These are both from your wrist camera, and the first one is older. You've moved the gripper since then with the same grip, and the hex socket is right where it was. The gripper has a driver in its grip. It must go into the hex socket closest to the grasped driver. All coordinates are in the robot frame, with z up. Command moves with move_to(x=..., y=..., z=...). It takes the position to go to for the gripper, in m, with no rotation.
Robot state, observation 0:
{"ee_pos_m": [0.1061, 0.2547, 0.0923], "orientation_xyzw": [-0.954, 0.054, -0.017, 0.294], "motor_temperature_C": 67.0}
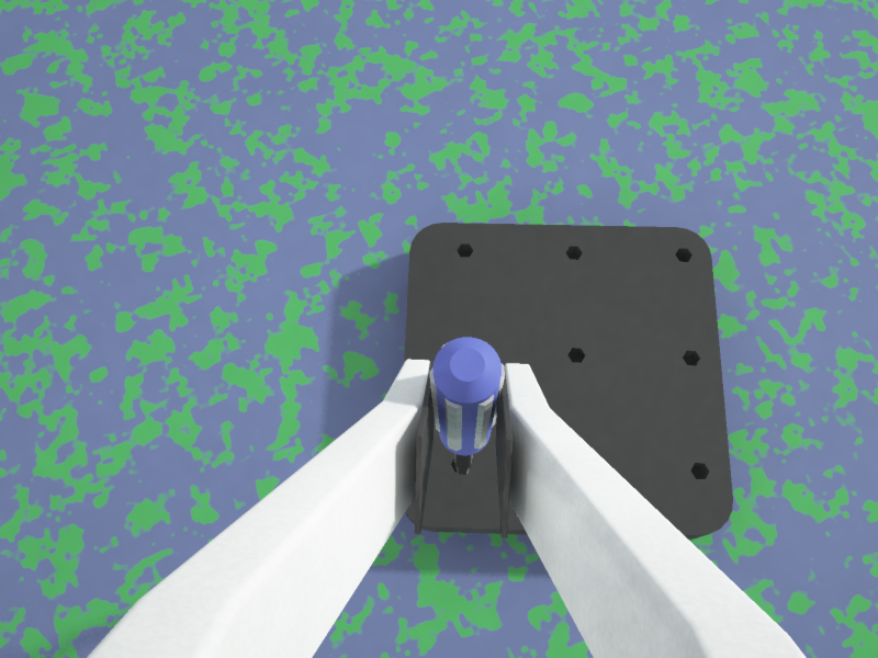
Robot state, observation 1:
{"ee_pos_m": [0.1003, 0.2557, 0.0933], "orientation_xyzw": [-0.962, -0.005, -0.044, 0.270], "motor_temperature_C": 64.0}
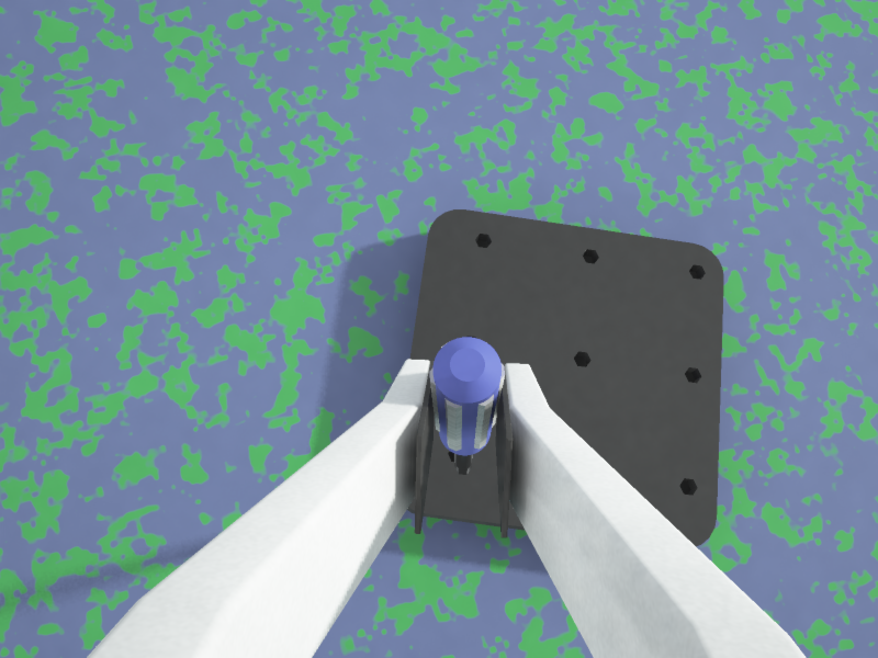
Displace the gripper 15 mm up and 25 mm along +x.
move_to(x=0.1253, y=0.2557, z=0.1083)

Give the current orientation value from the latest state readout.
[-0.962, -0.005, -0.044, 0.270]

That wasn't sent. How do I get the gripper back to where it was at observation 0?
move_to(x=0.1061, y=0.2547, z=0.0923)
